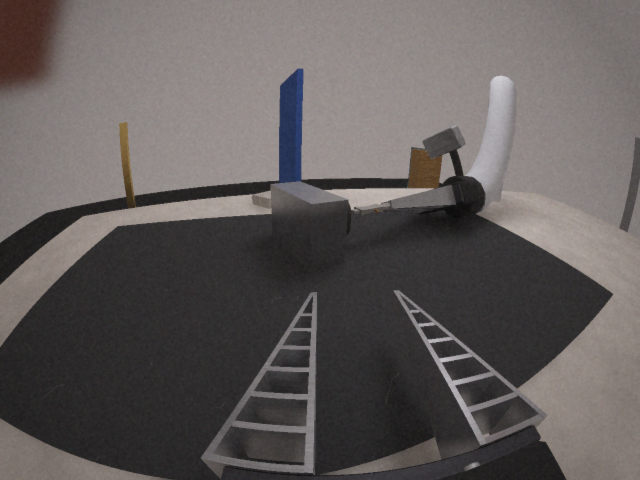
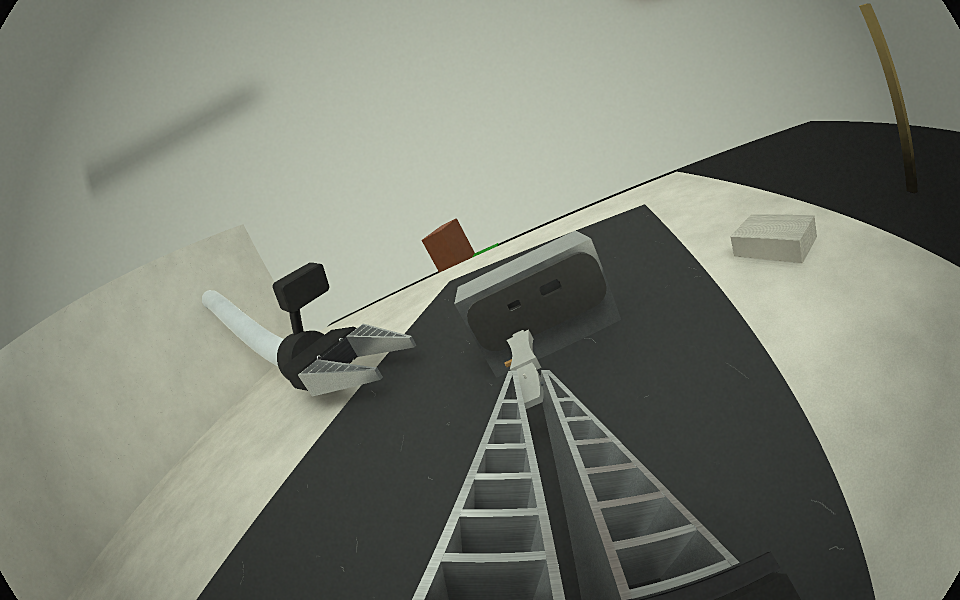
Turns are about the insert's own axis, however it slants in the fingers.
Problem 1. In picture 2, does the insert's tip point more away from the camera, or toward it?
Away
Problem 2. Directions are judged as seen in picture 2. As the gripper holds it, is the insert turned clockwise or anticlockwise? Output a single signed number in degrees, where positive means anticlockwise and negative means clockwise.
28
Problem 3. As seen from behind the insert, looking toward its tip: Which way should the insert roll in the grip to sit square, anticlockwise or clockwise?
Clockwise
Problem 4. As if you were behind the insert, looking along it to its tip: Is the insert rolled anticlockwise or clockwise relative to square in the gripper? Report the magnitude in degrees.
28° anticlockwise
